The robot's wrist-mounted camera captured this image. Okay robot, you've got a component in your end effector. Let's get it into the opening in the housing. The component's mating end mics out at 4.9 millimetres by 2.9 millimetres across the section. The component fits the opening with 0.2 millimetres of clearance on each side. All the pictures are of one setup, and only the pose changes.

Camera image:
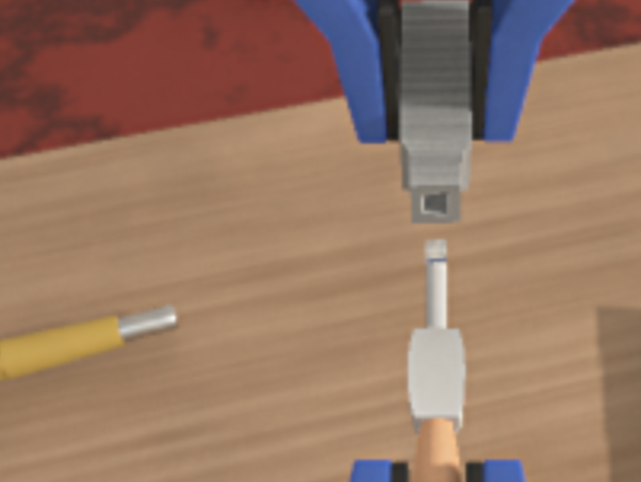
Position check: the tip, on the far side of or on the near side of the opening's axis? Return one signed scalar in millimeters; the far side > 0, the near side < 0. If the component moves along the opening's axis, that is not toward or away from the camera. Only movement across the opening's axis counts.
0
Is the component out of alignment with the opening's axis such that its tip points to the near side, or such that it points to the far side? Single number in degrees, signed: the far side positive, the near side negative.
0
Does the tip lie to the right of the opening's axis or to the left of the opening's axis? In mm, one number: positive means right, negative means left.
0
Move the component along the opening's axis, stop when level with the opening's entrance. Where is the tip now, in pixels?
(435, 204)
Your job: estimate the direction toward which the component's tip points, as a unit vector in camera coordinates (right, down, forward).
[0.01, -0.91, 0.42]

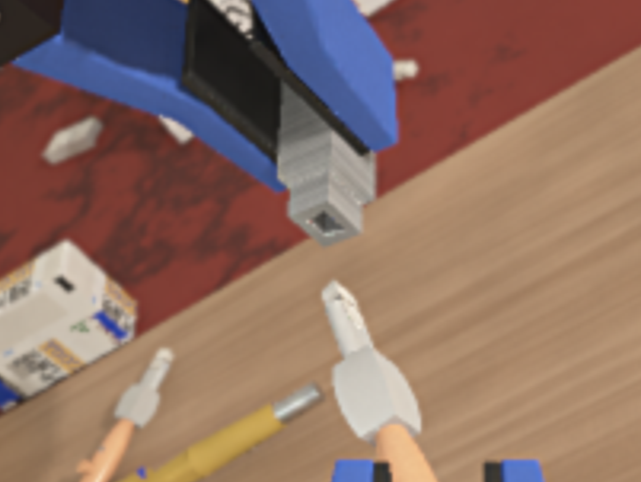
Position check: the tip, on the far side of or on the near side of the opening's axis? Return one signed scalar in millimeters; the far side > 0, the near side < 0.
0
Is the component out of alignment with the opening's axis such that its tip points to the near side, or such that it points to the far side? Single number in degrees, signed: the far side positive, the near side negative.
10
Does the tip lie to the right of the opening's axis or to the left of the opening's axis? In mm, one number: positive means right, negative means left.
2
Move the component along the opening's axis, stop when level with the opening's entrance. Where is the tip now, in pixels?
(337, 226)
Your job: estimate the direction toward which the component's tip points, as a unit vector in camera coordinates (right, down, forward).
[-0.32, -0.74, 0.59]

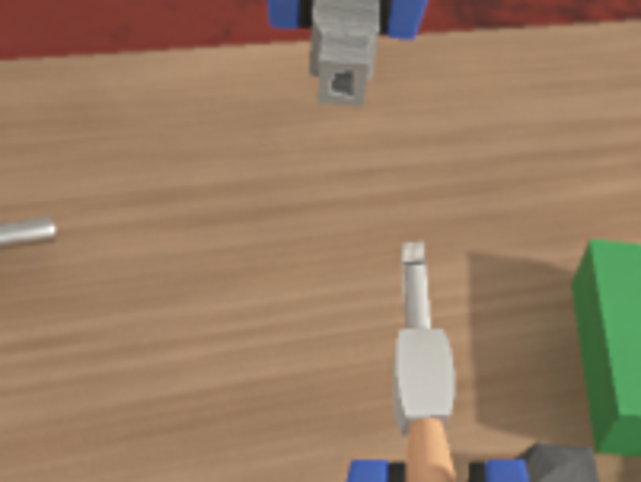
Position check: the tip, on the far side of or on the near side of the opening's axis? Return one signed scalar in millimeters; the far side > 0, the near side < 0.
0
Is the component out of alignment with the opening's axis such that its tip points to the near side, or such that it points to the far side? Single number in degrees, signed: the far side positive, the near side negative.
-1
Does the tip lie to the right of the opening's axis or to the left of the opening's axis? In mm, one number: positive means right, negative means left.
10
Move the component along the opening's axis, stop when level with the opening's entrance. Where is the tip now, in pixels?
(408, 87)
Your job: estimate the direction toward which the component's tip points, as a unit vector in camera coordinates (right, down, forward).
[-0.07, -0.90, 0.43]

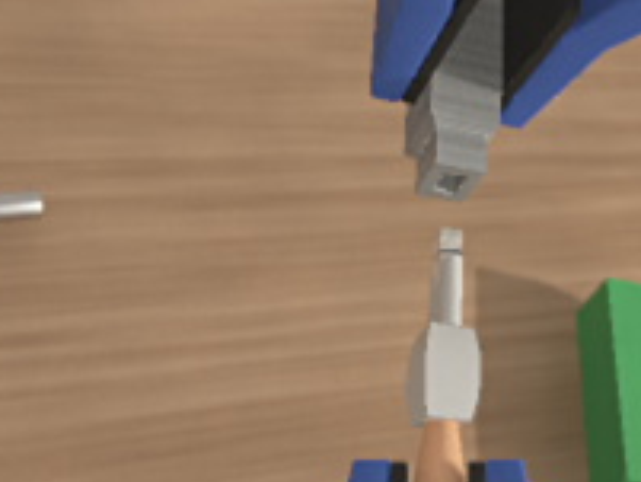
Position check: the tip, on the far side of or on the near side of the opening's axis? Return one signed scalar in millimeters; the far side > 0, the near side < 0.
0
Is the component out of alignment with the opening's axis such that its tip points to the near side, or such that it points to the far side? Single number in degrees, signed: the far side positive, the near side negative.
0
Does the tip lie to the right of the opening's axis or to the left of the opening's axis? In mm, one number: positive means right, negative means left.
0
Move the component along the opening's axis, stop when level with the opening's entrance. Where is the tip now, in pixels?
(448, 183)
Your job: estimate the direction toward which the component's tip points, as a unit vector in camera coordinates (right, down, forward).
[0.04, -0.95, 0.32]

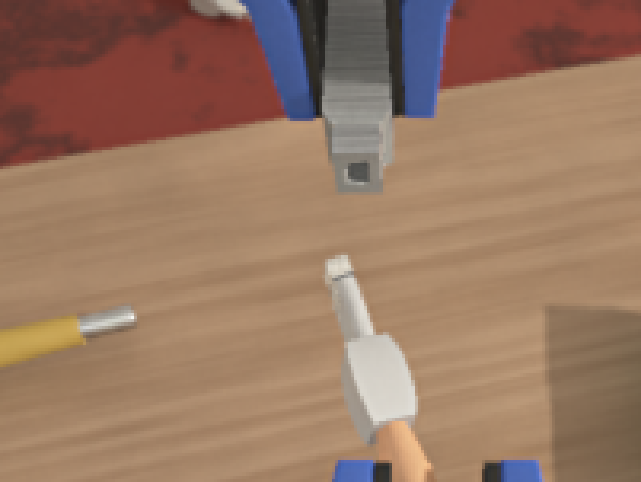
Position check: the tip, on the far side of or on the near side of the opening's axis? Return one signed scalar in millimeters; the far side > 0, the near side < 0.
-1
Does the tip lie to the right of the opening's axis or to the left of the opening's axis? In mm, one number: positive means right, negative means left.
-3
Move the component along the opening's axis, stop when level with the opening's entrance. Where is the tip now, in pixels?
(339, 166)
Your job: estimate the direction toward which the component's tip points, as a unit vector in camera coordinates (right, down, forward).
[-0.31, -0.84, 0.44]

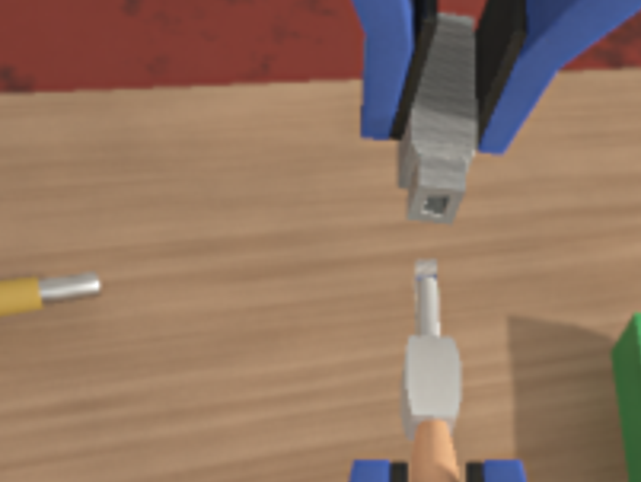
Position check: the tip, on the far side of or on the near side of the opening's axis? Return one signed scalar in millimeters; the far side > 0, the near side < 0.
-2
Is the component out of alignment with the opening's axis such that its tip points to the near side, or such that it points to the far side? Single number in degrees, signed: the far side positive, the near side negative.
9
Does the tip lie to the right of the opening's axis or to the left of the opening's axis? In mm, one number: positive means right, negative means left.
-2
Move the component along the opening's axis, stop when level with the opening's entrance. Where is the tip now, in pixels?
(424, 199)
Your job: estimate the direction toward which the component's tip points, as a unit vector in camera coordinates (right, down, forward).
[-0.03, -0.83, 0.55]

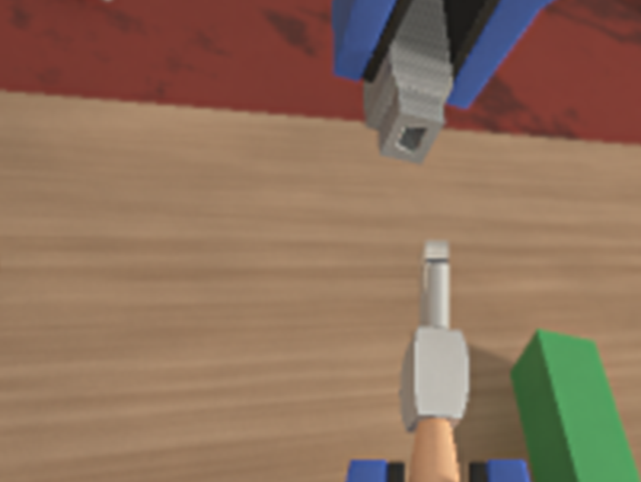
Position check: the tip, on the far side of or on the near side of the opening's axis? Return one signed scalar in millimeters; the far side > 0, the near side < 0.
-1
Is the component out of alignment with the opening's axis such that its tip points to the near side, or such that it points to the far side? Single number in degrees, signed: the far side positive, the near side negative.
-7
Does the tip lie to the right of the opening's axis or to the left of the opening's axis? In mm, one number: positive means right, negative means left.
2
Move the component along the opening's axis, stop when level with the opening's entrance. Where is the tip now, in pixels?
(421, 131)
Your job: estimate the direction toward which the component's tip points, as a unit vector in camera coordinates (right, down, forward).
[0.01, -0.91, 0.42]

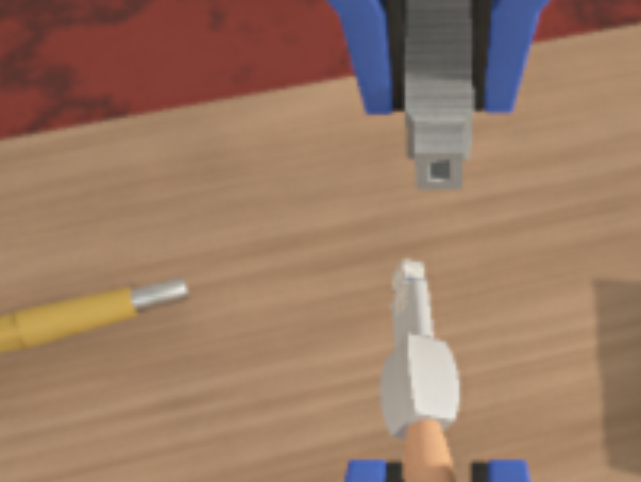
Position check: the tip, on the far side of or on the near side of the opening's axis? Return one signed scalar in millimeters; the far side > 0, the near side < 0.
1
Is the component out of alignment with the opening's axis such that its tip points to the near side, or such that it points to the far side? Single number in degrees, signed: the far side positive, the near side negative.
9
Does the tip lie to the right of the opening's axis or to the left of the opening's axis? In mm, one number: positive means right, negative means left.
-5
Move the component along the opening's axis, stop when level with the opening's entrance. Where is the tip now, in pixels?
(407, 175)
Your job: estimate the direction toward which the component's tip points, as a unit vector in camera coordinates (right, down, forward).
[-0.09, -0.83, 0.55]
